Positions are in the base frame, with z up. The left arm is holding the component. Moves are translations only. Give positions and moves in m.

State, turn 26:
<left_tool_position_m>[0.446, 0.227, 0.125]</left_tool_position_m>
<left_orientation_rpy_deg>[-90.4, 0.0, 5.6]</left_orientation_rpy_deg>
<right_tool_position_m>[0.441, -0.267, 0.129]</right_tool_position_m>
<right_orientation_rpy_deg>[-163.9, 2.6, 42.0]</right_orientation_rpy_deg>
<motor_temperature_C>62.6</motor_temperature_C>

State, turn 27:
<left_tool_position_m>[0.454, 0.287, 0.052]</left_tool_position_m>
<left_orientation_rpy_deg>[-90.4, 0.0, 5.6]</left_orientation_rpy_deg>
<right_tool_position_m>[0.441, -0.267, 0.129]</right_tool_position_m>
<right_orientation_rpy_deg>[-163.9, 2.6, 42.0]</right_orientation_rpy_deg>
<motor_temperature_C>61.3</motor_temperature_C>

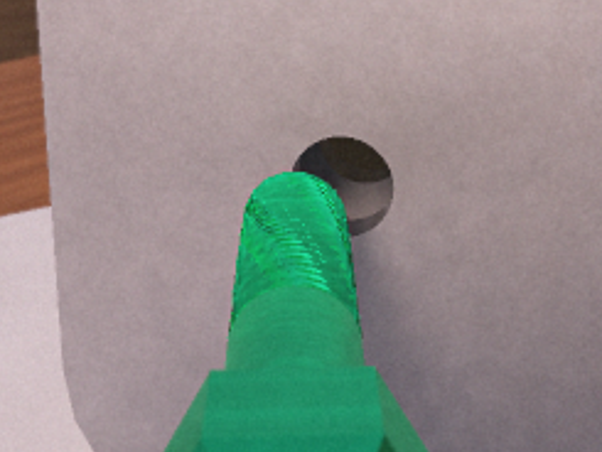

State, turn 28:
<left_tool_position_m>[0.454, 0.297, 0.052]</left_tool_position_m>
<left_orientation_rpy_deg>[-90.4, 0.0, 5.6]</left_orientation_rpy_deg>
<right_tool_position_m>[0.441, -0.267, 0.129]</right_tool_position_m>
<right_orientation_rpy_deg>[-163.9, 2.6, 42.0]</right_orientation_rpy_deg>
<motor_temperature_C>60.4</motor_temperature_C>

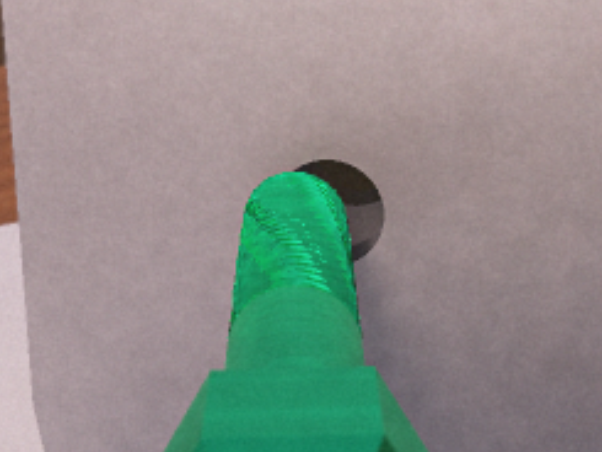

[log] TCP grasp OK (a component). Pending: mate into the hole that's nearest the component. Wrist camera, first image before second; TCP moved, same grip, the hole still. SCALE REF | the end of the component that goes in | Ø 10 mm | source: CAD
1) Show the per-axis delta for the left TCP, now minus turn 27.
[0.000, 0.010, 0.000]
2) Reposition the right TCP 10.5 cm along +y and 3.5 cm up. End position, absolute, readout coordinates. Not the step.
[0.441, -0.162, 0.164]
